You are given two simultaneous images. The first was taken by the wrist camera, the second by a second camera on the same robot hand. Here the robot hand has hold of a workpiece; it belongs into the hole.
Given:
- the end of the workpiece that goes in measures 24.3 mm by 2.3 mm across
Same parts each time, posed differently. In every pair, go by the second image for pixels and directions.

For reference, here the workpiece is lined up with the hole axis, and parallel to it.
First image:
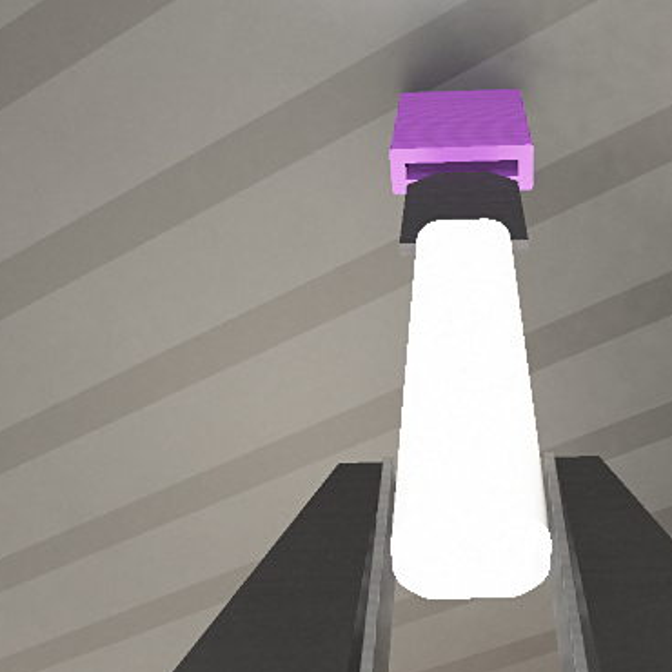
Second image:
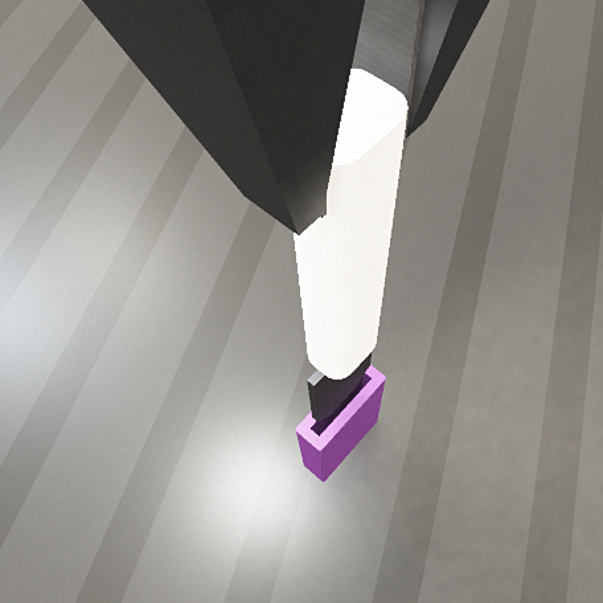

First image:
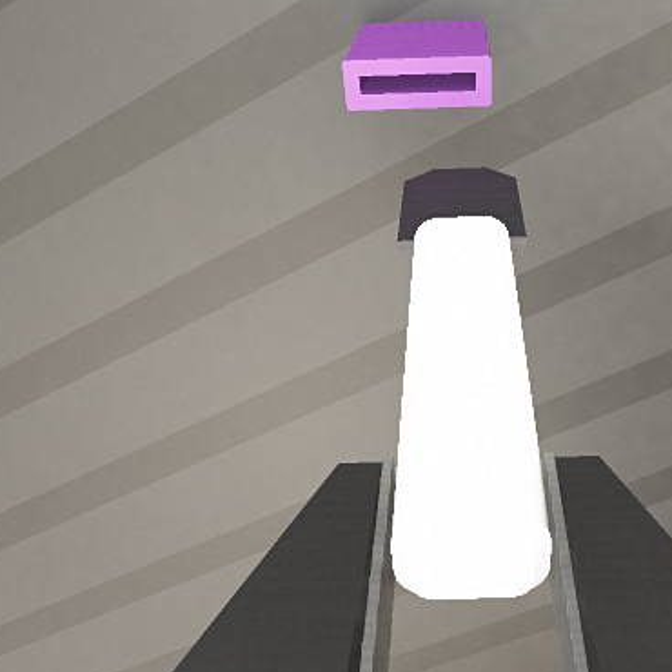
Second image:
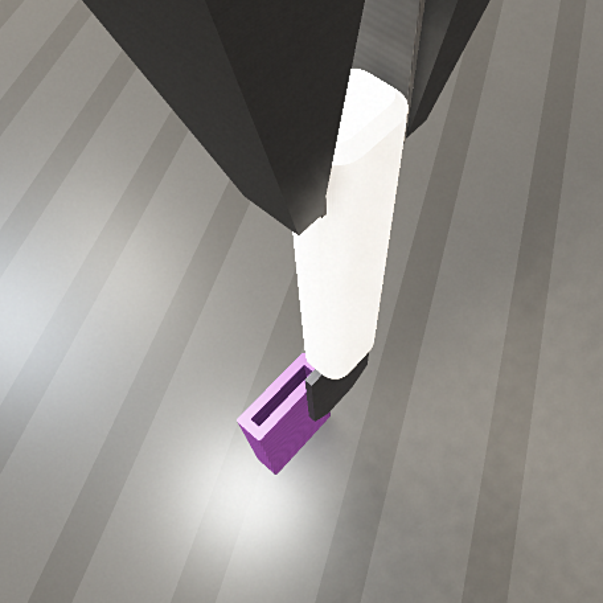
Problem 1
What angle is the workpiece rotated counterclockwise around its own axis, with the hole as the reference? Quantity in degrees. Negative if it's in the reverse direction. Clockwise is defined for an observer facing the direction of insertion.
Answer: 0
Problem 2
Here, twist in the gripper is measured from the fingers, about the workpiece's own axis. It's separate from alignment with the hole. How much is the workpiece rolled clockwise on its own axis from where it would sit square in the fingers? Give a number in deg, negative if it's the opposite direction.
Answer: 0
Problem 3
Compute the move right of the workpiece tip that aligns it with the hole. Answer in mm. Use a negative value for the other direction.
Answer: -17.7
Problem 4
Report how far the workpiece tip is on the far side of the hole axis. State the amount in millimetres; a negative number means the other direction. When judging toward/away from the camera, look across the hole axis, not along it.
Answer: -8.4
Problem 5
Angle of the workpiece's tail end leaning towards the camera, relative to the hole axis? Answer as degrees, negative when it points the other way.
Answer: 2
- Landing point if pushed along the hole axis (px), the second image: (339, 408)

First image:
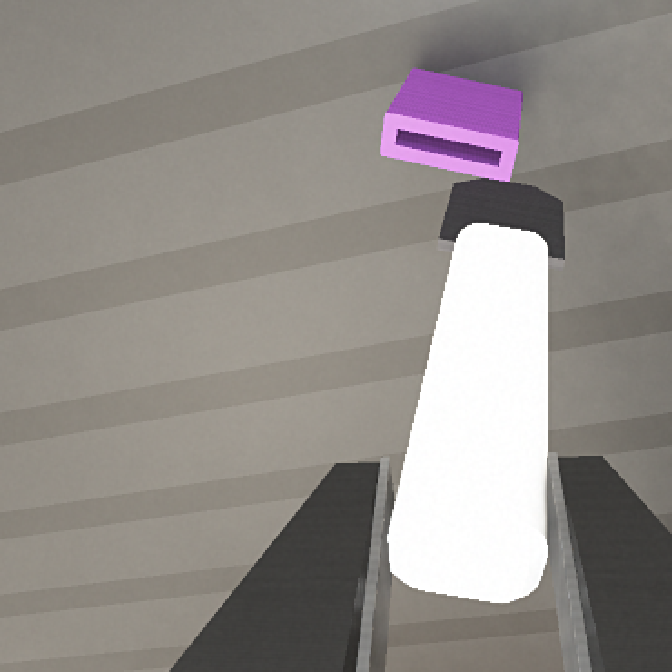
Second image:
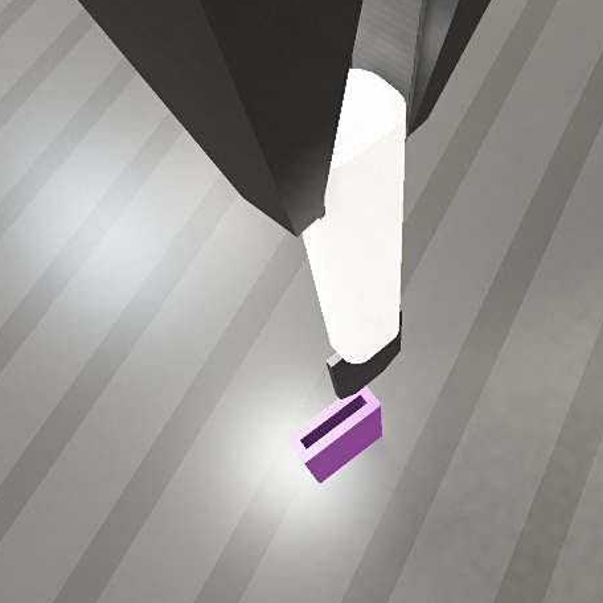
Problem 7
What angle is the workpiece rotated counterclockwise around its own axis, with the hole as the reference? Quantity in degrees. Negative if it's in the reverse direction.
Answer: 3
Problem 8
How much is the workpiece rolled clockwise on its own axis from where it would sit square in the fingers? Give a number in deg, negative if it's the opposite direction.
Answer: 10
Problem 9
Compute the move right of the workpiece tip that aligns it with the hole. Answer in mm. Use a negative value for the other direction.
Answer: -14.3
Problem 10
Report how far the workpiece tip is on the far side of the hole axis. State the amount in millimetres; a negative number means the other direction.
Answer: 6.5
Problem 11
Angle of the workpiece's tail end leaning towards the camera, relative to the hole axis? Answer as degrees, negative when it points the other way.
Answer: 0
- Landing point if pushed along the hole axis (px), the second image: (370, 394)

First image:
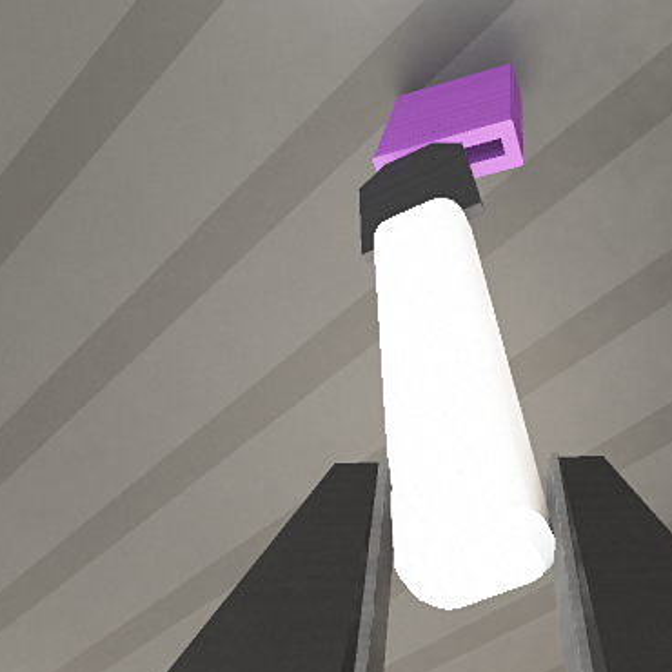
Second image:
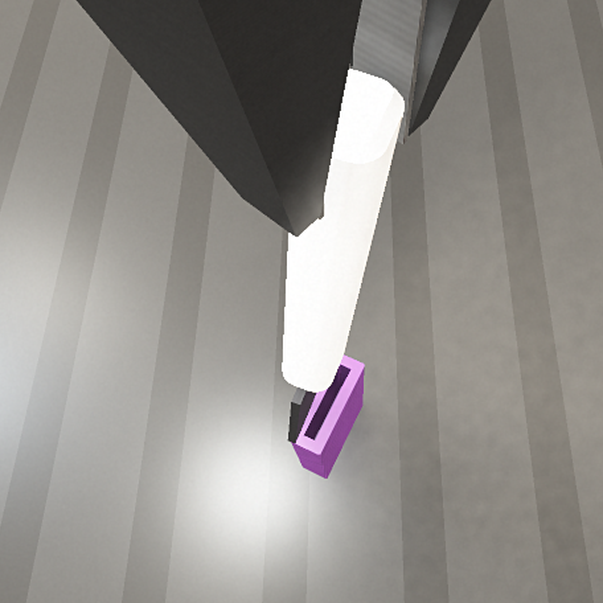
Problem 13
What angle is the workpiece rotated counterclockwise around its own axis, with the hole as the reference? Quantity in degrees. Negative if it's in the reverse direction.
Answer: 6
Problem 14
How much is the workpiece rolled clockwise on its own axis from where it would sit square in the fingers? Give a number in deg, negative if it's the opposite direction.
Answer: -21
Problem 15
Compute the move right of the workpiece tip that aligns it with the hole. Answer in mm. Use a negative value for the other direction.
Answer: 7.9
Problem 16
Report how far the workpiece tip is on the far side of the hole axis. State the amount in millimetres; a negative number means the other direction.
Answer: -3.3
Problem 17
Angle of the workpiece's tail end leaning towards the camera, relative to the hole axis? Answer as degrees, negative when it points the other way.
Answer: -4
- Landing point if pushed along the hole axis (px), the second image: (305, 417)

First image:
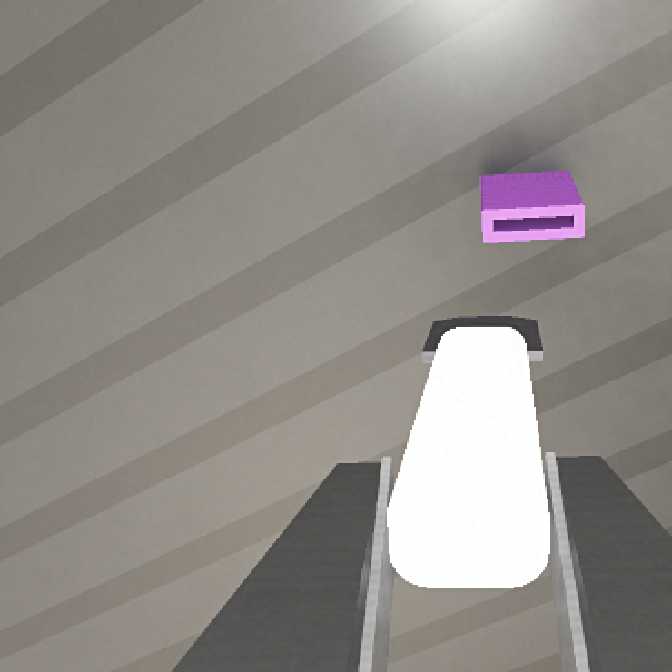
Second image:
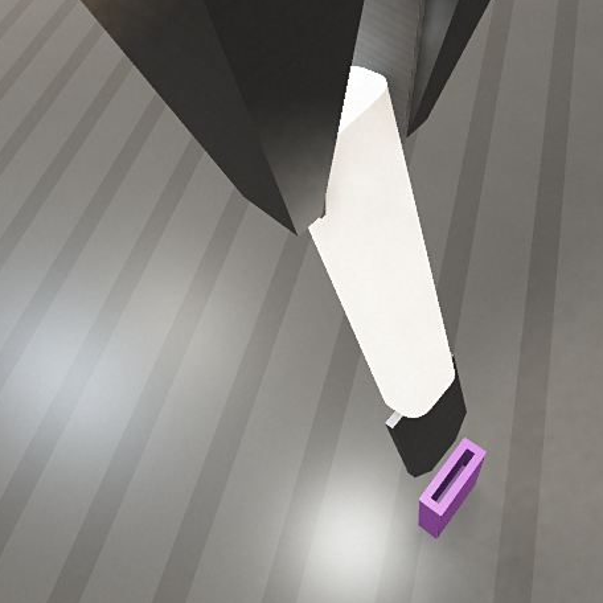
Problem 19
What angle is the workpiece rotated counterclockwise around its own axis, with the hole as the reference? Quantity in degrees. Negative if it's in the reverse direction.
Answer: -2
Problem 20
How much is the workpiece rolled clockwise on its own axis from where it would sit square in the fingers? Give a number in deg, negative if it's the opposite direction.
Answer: 0
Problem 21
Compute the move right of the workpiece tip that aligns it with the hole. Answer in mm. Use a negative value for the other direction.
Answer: 4.8
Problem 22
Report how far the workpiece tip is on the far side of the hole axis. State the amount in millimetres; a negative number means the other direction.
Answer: -15.8
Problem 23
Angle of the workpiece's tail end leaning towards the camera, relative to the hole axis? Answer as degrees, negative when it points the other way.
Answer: -4
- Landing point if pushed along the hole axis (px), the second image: (434, 511)

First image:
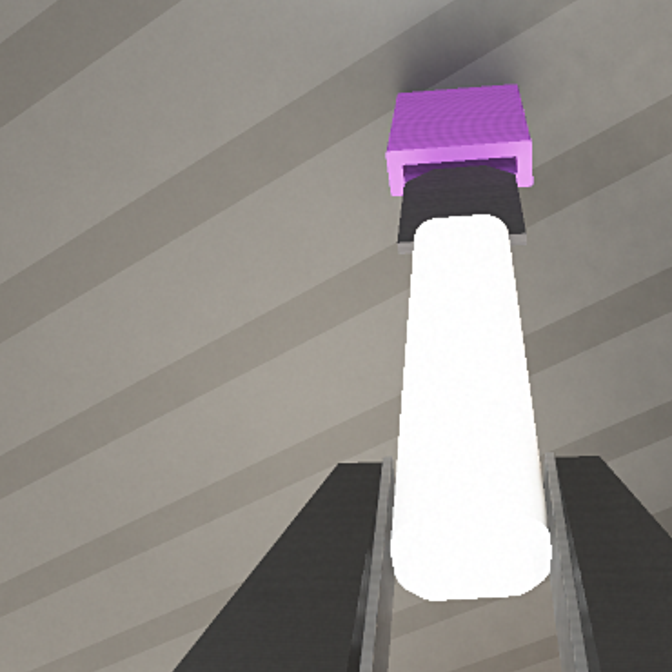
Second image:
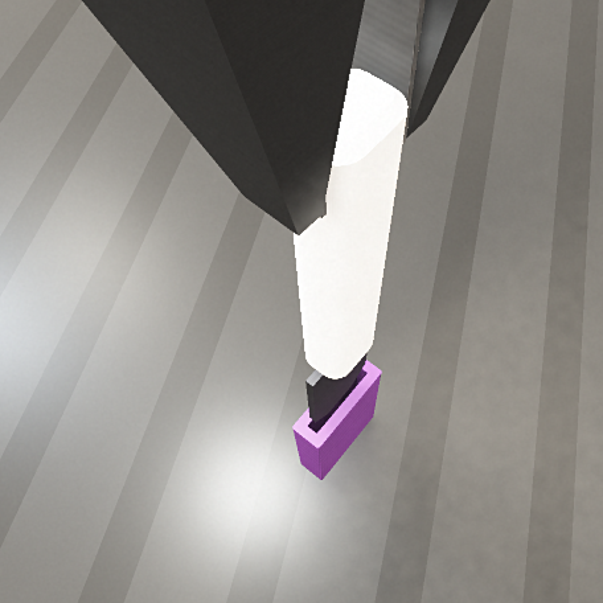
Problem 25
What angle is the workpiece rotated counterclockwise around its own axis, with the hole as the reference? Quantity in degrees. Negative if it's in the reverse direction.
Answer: 0
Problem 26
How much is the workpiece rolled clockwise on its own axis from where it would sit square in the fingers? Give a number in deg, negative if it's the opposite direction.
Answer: -2
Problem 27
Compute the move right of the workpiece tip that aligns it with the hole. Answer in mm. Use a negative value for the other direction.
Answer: 0.0
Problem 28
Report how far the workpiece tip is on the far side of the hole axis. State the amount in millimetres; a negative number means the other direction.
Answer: -0.1
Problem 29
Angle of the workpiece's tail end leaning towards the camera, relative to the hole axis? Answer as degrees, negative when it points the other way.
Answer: 0
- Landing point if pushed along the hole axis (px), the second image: (338, 399)
